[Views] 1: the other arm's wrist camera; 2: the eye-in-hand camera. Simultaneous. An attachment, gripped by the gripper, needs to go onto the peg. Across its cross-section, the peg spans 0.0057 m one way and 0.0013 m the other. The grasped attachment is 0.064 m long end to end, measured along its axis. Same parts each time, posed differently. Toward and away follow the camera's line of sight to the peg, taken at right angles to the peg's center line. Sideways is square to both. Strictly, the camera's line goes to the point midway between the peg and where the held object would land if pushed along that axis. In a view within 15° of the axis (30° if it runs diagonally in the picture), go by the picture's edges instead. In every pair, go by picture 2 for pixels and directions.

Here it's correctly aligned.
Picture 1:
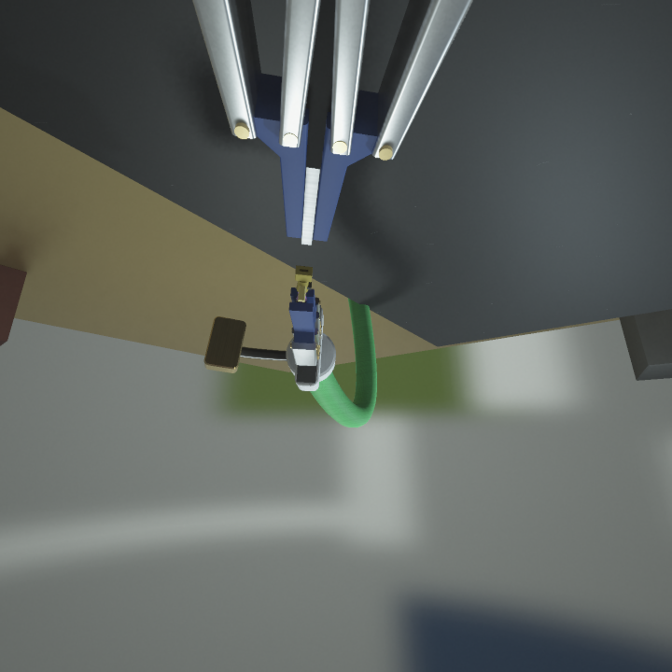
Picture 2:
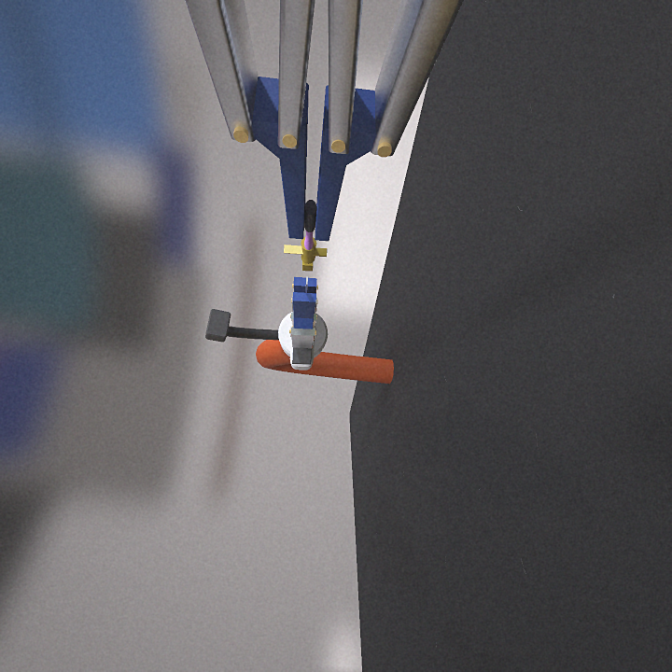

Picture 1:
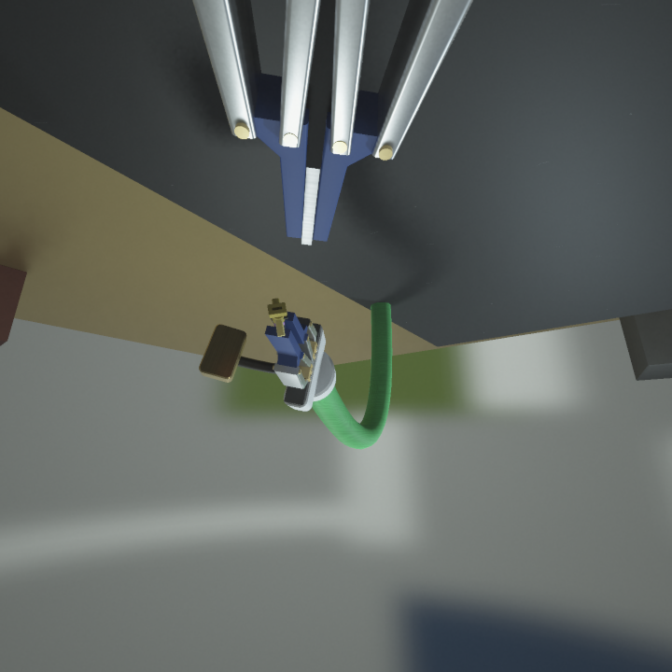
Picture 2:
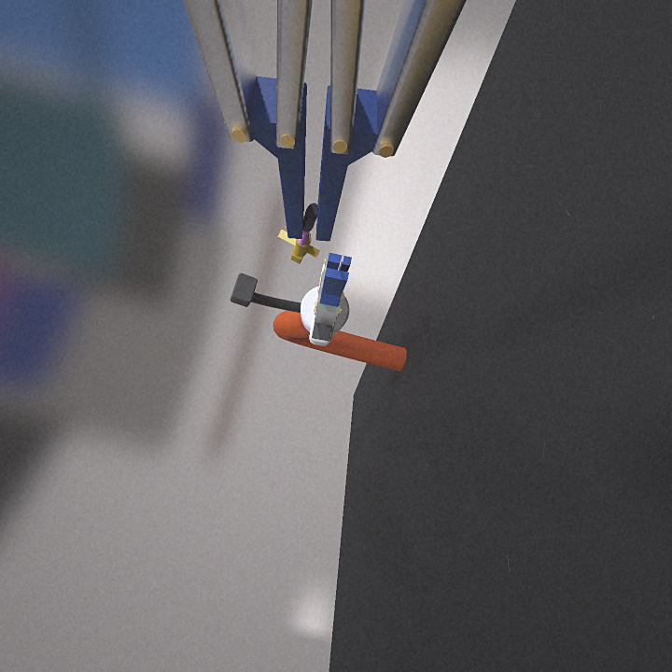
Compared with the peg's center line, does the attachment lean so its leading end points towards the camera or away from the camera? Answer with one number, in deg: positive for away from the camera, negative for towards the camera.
1
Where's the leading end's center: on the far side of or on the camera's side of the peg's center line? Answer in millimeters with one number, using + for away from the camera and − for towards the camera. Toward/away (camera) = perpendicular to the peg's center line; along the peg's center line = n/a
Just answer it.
-13
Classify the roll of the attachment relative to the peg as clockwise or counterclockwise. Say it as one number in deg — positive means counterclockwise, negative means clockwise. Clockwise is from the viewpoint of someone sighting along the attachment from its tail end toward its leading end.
-15
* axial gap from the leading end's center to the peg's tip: 28 mm

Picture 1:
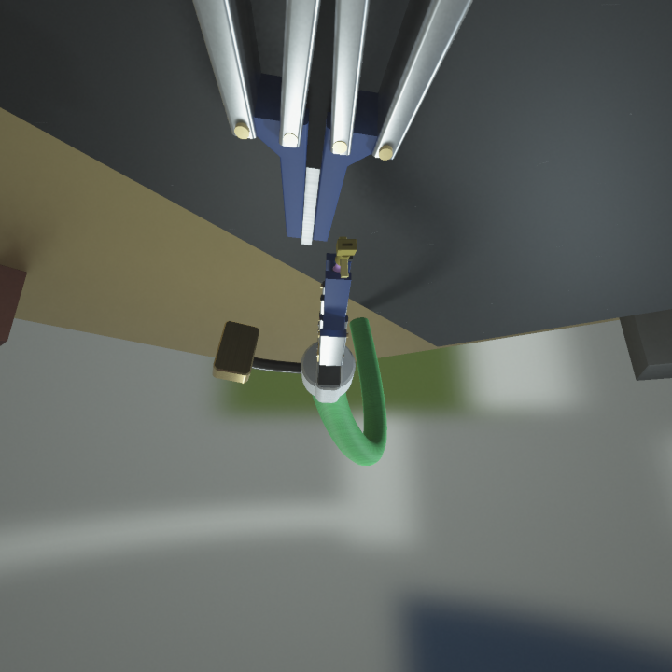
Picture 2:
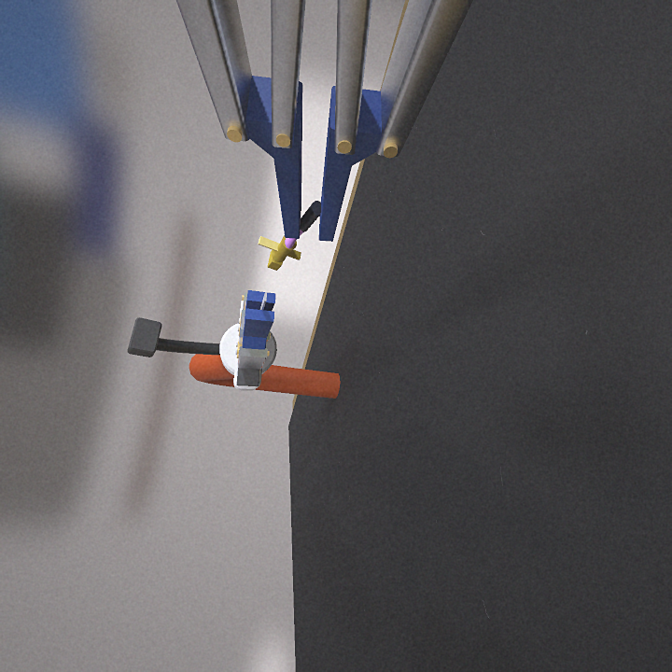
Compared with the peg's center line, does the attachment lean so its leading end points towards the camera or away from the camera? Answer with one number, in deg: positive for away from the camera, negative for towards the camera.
-4
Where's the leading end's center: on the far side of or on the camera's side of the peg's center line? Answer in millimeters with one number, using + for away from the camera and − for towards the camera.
23
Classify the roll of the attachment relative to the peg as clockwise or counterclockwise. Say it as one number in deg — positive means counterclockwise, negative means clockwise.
-7
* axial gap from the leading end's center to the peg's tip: 1 mm

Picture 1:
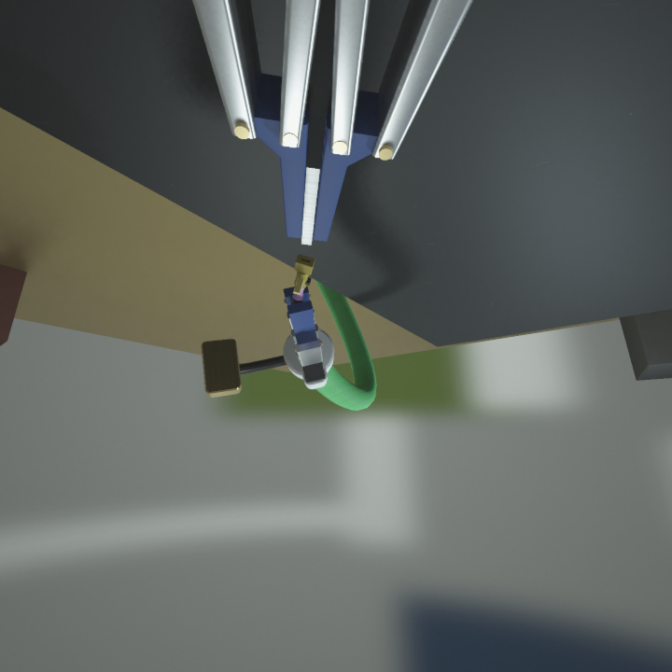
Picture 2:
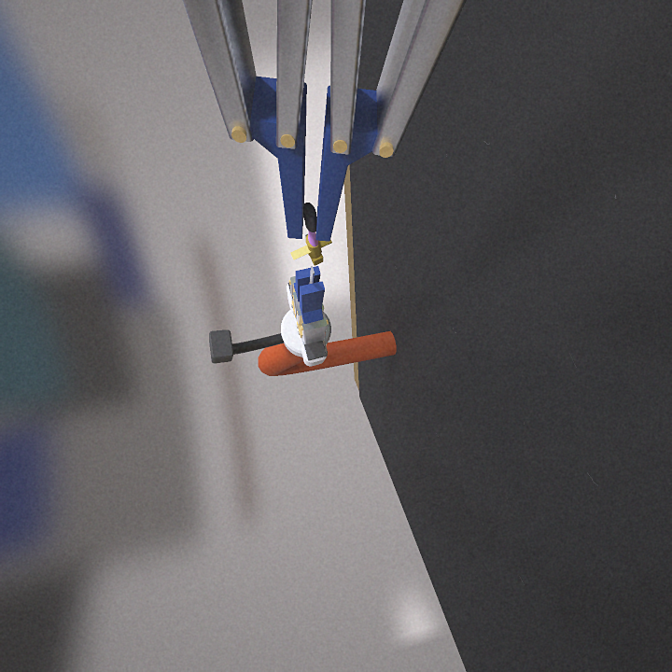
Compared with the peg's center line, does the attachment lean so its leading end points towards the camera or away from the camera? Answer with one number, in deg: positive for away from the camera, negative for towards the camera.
6
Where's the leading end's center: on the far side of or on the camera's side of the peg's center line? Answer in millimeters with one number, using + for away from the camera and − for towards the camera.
1
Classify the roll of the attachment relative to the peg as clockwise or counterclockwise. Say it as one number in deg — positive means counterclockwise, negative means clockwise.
11
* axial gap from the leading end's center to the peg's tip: 21 mm

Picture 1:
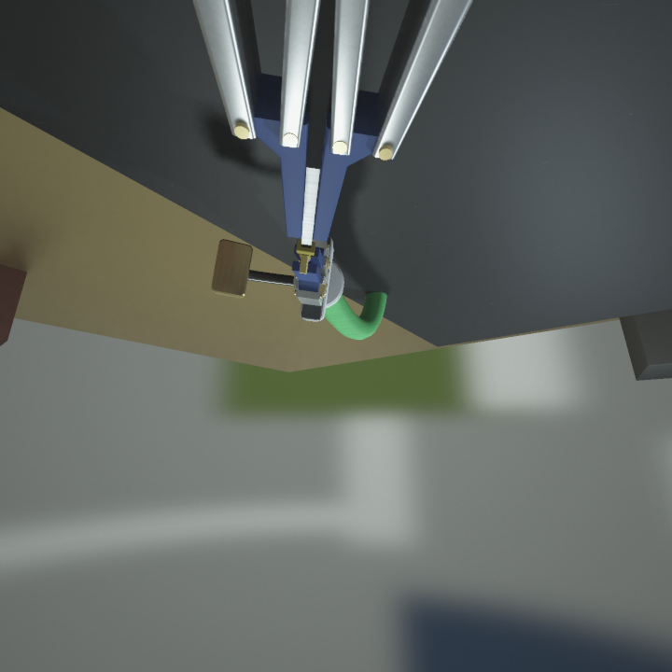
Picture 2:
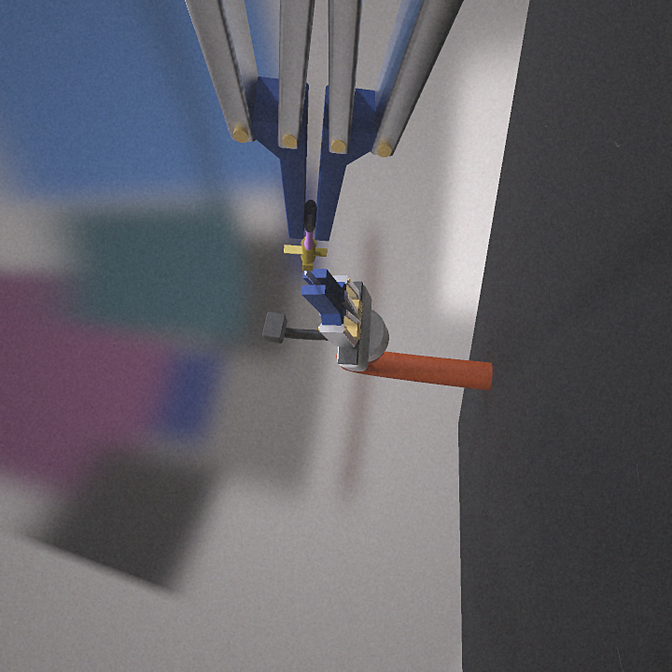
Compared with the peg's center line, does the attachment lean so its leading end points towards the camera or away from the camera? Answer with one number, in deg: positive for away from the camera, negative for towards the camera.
14
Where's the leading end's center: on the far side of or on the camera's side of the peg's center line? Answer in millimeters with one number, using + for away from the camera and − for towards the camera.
-4
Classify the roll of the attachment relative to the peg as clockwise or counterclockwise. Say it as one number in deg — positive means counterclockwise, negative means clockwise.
2
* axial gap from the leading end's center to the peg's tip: 13 mm
